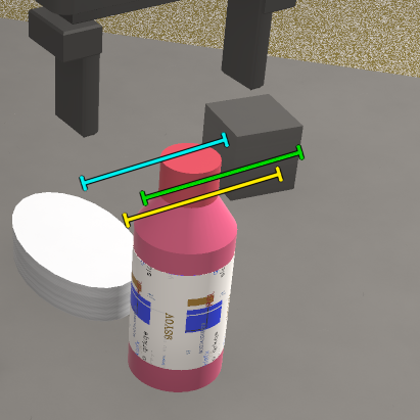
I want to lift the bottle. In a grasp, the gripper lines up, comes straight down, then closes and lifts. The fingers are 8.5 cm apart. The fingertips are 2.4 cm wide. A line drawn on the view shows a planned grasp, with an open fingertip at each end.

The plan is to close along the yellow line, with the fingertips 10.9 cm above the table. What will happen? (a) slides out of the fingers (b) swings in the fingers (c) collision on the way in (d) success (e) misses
d
